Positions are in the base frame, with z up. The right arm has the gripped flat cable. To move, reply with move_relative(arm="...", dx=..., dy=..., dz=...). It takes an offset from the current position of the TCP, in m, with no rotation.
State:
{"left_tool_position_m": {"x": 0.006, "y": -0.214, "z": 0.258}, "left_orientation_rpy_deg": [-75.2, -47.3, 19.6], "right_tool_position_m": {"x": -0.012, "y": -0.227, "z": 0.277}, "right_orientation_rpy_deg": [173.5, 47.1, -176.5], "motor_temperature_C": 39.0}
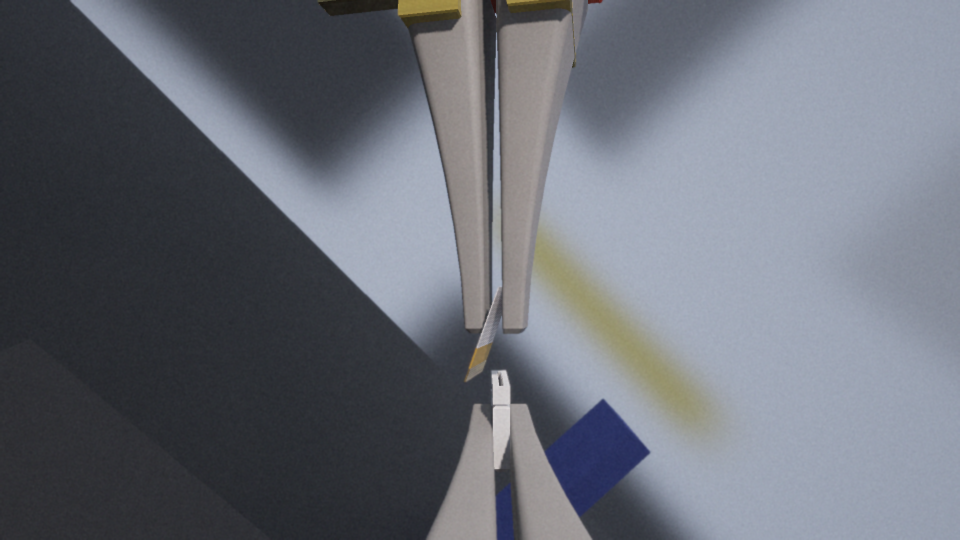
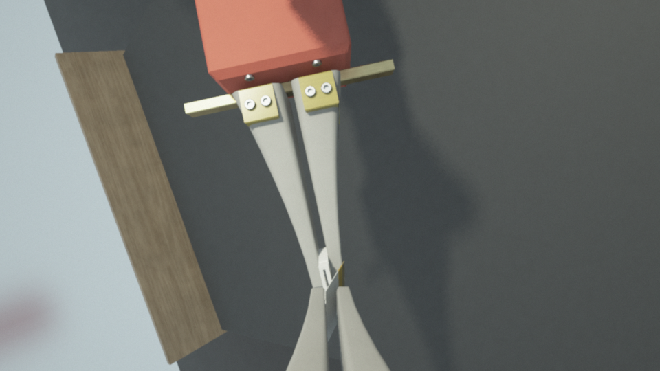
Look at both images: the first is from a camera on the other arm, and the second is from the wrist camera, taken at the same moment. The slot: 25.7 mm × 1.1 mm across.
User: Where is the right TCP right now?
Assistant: {"x": -0.012, "y": -0.227, "z": 0.277}
